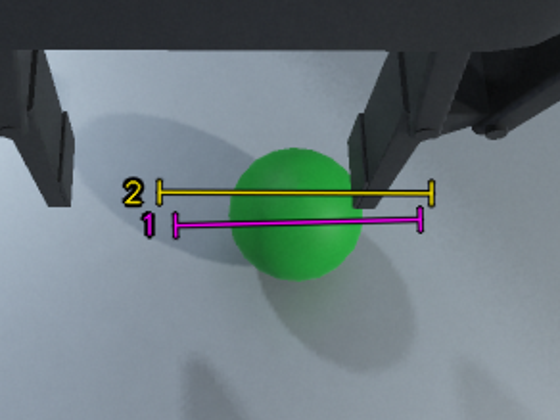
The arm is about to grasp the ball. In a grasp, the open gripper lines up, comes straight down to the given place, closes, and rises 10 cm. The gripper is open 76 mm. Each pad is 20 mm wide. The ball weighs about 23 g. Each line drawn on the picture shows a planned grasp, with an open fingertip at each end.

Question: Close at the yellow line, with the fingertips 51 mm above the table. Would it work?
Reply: No.
